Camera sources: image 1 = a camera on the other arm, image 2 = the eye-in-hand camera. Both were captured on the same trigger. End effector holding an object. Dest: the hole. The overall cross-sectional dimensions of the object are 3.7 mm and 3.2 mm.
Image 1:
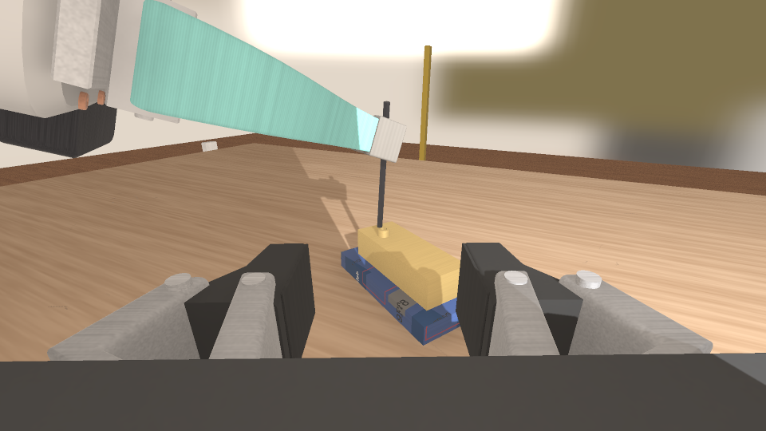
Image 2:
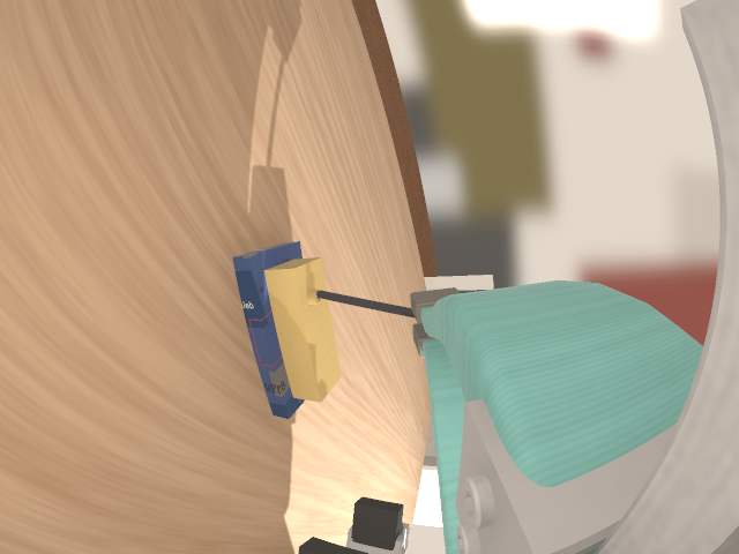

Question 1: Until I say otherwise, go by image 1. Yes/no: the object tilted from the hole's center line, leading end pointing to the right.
no
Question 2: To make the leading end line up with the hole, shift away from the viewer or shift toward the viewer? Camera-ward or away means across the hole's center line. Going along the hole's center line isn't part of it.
toward
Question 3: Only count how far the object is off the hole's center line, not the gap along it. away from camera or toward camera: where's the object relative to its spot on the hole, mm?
away from camera, 0.9 mm
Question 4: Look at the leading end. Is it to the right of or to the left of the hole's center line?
left
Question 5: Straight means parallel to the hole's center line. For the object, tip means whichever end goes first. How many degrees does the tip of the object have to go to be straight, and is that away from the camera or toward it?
10.9°, toward the camera
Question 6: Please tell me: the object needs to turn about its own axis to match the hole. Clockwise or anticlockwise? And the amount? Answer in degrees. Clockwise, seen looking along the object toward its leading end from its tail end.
Unclear from this view: somewhere between 19.0° clockwise and 21.0° anticlockwise. I'd look again from closer, or from another side.
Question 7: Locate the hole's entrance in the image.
(383, 228)
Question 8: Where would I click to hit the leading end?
(379, 226)
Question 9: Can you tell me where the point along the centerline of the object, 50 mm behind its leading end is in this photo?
(384, 148)
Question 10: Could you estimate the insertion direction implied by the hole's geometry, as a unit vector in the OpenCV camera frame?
[-0.02, 0.93, 0.37]
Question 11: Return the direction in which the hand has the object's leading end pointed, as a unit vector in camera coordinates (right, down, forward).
[-0.07, 0.84, 0.53]
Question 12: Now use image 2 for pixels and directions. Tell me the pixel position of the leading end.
(318, 293)
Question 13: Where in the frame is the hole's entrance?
(318, 297)
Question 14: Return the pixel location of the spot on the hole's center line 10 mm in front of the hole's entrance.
(337, 296)
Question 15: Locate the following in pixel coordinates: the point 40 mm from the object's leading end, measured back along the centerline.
(401, 310)
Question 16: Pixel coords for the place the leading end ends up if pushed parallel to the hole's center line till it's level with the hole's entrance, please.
(316, 293)
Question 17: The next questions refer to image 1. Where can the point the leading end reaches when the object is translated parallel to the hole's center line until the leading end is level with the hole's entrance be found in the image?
(379, 227)
